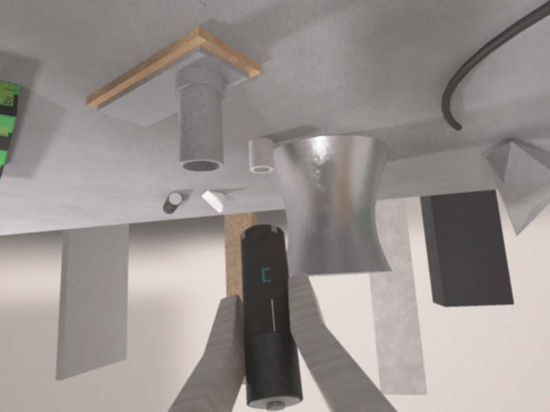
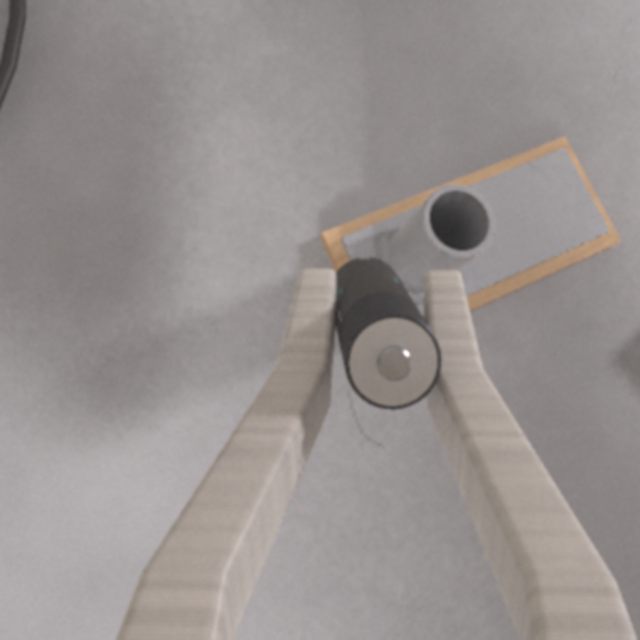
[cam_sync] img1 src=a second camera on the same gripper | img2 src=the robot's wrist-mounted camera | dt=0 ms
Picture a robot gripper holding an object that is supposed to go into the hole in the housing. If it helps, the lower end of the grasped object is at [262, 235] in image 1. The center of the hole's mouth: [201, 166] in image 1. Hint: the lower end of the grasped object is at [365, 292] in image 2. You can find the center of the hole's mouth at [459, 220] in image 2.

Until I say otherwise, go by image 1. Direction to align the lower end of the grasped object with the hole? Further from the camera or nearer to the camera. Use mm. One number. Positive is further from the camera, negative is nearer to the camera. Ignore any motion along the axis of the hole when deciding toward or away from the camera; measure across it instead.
37
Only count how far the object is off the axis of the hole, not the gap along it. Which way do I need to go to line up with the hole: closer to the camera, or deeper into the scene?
Deeper into the scene.
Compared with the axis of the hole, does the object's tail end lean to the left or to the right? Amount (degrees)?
1° left
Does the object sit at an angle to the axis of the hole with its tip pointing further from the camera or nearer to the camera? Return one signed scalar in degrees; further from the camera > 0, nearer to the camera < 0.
26
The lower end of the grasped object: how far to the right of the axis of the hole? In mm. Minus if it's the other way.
22
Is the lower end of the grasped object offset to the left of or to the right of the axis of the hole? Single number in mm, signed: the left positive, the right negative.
-22
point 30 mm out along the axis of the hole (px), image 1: [202, 236]
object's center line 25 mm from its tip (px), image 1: [268, 308]
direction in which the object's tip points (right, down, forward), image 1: [-0.08, -0.79, 0.61]
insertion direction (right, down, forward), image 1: [-0.05, -0.98, 0.19]
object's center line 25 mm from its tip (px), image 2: [377, 322]
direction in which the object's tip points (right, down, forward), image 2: [-0.09, -0.04, 1.00]
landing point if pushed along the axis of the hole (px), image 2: [329, 328]
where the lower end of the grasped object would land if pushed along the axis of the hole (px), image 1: [257, 133]
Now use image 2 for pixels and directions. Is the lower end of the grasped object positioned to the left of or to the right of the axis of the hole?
left
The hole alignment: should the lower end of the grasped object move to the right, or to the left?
right
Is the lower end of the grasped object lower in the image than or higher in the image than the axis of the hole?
lower
